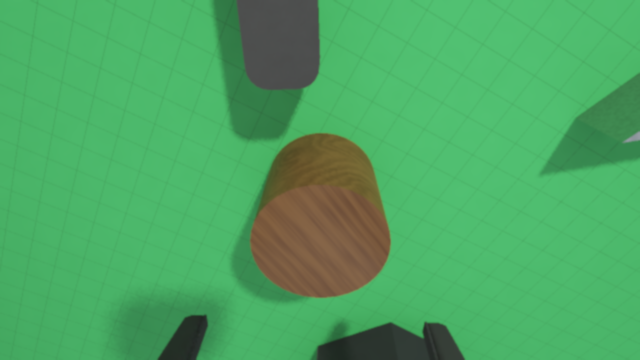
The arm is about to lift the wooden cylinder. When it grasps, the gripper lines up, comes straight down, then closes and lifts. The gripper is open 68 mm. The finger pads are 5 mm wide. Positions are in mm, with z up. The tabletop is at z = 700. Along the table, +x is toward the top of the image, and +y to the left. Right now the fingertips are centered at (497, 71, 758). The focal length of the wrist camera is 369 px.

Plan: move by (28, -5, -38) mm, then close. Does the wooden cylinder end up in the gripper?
Yes

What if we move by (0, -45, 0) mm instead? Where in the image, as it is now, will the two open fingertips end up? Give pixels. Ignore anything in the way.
(351, 321) and (568, 328)

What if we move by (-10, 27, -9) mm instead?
(141, 318) and (335, 324)

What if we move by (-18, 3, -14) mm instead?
(217, 322) and (400, 328)

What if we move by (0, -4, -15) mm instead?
(230, 286) and (424, 292)

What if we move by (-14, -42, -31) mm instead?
(336, 283) and (504, 288)

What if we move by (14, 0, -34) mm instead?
(228, 221) and (406, 227)
